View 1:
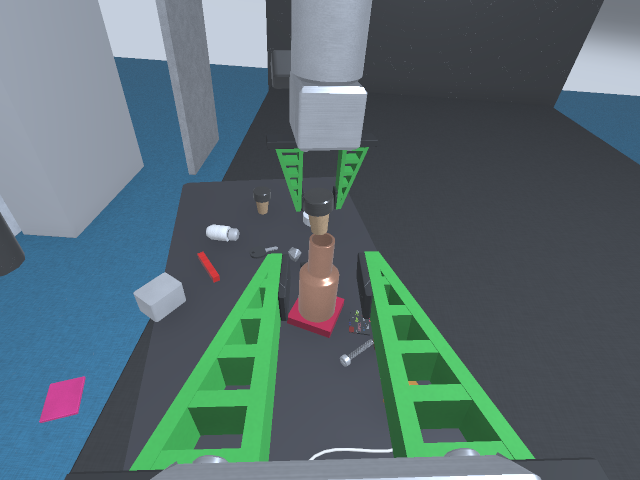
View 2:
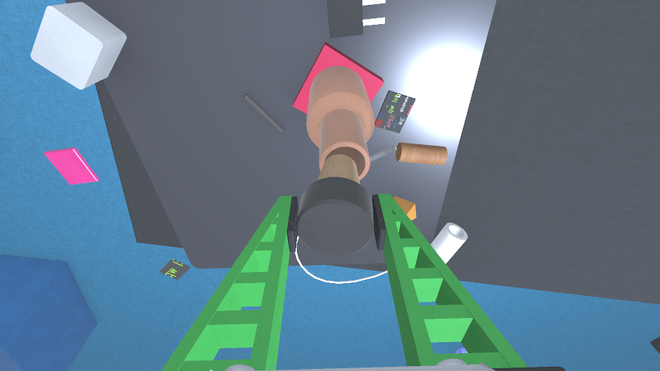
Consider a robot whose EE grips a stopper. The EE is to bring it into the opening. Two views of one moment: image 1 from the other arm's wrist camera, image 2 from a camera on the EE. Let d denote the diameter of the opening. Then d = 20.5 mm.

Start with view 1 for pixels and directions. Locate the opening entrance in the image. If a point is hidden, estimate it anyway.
[322, 239]

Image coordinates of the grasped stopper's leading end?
[319, 230]

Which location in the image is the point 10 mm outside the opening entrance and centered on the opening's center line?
[322, 231]

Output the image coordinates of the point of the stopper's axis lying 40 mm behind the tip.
[317, 195]

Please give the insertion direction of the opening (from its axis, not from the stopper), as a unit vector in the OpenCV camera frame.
[-0.06, 0.78, 0.62]

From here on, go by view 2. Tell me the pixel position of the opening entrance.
[344, 164]

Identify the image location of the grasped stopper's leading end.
[339, 168]

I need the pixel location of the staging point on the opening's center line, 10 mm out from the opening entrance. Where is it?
[346, 176]

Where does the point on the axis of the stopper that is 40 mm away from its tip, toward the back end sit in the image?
[334, 231]

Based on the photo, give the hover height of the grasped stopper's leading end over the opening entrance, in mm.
9.0 mm

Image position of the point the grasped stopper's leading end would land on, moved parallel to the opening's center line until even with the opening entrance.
[339, 158]

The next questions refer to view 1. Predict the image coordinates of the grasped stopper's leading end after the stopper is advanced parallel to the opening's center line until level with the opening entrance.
[318, 237]

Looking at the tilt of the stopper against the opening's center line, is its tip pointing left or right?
right

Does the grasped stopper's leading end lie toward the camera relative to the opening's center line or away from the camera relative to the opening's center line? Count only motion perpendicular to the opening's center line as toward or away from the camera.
away

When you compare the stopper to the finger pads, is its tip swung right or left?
right

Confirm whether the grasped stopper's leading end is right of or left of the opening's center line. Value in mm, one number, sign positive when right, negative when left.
-3.6
